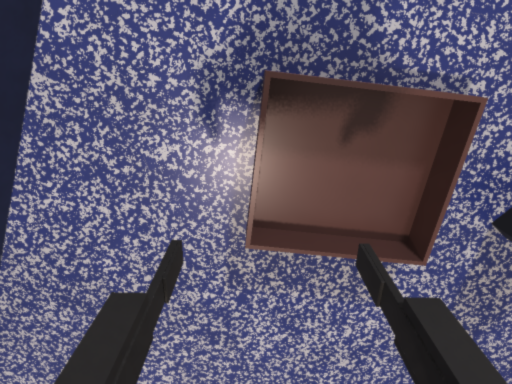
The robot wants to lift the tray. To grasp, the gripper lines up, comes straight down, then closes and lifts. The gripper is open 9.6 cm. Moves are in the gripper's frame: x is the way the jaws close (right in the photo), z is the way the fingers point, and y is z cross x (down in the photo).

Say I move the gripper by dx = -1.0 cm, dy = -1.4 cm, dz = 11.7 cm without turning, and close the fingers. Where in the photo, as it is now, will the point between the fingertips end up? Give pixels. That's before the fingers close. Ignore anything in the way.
(254, 165)

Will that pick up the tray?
Yes.

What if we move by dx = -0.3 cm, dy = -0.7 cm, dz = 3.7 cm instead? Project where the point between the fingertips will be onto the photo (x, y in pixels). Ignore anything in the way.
(264, 211)
